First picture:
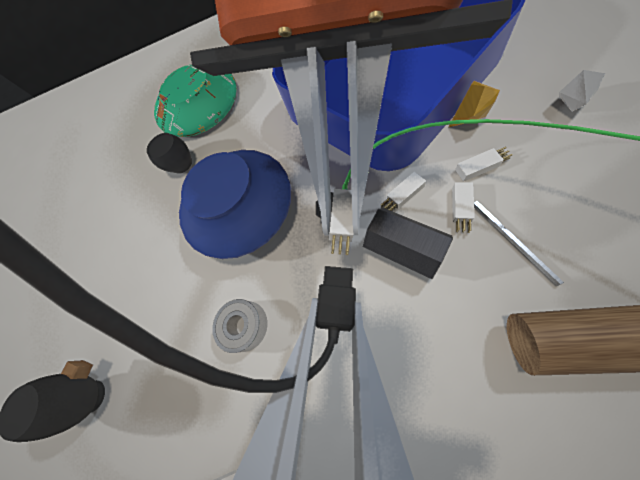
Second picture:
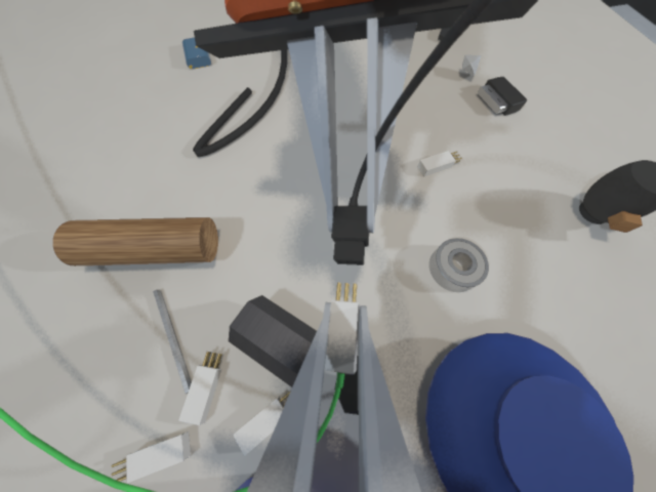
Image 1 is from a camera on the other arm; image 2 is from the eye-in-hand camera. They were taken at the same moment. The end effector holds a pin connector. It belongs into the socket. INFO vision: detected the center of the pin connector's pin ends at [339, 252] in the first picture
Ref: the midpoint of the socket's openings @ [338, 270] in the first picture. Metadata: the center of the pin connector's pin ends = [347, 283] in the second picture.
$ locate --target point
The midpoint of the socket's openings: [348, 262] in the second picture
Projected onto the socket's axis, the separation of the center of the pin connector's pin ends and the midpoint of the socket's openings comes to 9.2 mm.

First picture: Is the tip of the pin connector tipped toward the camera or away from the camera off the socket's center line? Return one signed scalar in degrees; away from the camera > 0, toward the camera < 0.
0

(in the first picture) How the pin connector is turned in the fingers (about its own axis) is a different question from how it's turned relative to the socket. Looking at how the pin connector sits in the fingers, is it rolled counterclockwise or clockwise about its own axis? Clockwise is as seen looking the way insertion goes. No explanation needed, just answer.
counterclockwise
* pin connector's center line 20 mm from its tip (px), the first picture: [342, 217]
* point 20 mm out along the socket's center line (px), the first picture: [341, 232]
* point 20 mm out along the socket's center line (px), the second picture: [345, 308]
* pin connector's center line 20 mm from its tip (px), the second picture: [343, 331]
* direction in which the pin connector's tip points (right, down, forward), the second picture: [0.09, -0.96, 0.27]
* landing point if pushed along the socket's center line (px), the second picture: [348, 262]
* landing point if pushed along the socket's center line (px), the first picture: [338, 270]
